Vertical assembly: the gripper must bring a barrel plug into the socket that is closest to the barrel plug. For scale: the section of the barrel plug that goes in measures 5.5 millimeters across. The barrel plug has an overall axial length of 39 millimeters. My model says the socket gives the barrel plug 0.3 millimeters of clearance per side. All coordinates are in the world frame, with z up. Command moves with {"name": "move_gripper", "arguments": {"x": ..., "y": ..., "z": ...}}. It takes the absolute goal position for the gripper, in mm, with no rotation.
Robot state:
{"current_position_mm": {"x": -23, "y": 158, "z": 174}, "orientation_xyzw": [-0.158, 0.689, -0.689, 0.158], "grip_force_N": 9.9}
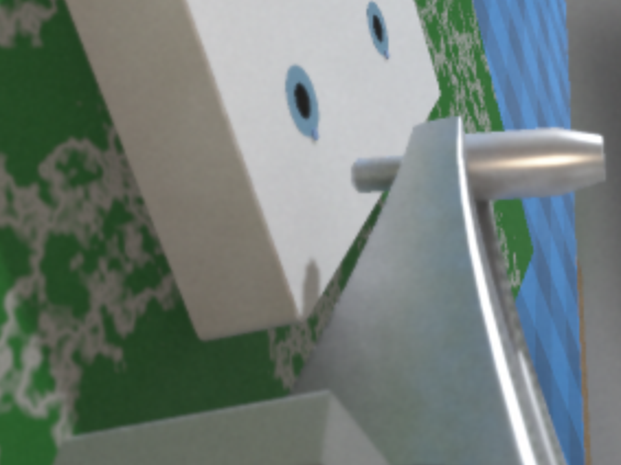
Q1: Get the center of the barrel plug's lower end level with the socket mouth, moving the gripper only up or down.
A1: {"name": "move_gripper", "arguments": {"x": -23, "y": 158, "z": 168}}
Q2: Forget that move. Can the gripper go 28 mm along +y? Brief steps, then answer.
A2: Now at {"x": -23, "y": 158, "z": 174}
Move by {"x": 0, "y": 28, "z": 0}
x: -23 + 0 = -23
y: 158 + 28 = 186
z: 174 + 0 = 174
Answer: {"name": "move_gripper", "arguments": {"x": -23, "y": 186, "z": 174}}
